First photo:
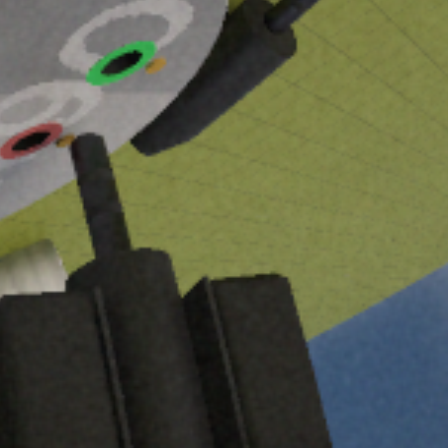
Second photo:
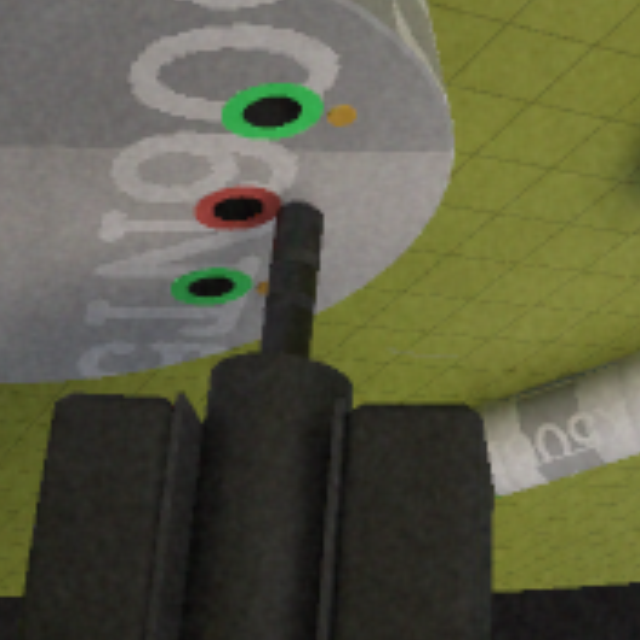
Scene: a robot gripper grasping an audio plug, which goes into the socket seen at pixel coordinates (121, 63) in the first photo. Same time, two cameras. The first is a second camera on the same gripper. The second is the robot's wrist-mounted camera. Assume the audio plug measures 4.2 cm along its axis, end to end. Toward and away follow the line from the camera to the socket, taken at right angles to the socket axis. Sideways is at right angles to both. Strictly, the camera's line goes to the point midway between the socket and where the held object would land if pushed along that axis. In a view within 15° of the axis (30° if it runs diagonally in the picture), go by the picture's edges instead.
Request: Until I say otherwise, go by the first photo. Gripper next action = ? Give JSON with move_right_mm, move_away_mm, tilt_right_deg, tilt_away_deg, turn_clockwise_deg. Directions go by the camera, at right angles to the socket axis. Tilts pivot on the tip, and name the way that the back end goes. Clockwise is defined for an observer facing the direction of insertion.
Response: {"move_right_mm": 5.9, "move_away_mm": -9.3, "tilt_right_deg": 8, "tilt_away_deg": 11, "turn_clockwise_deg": 0}
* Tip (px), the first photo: (85, 139)
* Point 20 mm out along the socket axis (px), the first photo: (216, 270)
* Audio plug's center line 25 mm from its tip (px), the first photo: (143, 389)
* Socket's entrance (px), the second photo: (272, 111)
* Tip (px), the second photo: (301, 209)
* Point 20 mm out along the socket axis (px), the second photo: (312, 390)
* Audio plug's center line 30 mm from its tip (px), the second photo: (260, 609)
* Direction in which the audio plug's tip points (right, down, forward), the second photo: [0.00, -0.79, 0.61]
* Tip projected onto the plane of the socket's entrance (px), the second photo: (298, 189)
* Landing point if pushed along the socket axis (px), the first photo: (78, 123)

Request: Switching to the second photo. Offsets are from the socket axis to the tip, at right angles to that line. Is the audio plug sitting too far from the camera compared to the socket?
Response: Yes

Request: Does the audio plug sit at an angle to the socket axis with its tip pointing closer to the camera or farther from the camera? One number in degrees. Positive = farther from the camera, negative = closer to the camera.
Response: 4

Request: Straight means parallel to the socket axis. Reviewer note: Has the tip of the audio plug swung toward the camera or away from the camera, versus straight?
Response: The tip has swung 4° away from the camera.
